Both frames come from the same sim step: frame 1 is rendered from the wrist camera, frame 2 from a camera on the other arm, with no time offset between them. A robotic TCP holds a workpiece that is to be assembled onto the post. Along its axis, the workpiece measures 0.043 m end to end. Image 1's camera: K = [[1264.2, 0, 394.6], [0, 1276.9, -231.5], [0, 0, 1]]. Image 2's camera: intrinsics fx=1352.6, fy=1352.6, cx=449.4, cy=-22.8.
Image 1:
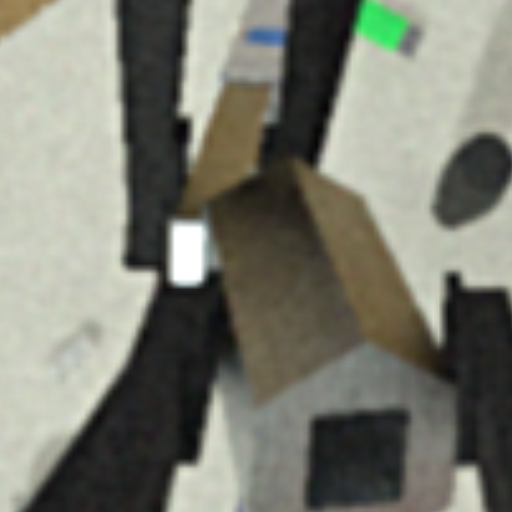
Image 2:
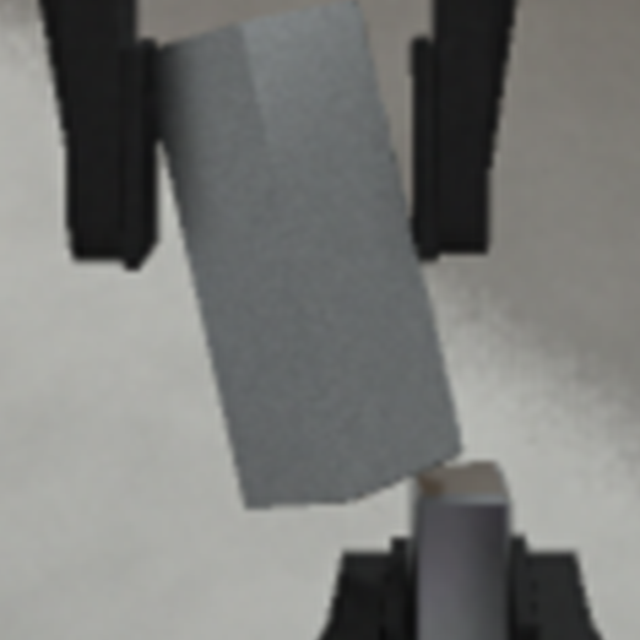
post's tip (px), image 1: [205, 258]
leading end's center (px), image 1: [280, 242]
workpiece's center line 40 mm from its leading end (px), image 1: [350, 439]
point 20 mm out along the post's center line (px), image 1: [185, 329]
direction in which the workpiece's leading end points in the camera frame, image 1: [-0.26, -0.12, 0.96]
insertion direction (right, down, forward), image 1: [-0.04, -0.02, 1.00]
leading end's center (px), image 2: [357, 464]
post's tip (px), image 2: [458, 478]
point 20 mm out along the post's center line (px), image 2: [457, 275]
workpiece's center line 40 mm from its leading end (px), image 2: [262, 57]
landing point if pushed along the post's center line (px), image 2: [357, 495]
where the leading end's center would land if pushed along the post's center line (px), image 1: [282, 233]
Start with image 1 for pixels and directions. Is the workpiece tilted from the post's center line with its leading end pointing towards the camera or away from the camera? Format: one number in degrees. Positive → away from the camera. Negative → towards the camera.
-3
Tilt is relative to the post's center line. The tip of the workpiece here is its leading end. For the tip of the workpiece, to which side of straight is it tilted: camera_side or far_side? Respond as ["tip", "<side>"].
["tip", "camera_side"]
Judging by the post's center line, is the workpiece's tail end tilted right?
yes
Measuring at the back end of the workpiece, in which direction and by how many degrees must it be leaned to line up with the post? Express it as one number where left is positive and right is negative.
+14°
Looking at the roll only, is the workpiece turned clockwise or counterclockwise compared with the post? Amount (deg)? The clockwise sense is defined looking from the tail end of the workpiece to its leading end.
clockwise, 2°
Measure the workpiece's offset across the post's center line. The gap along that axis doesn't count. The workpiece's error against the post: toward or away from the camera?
Toward
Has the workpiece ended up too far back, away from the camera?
No
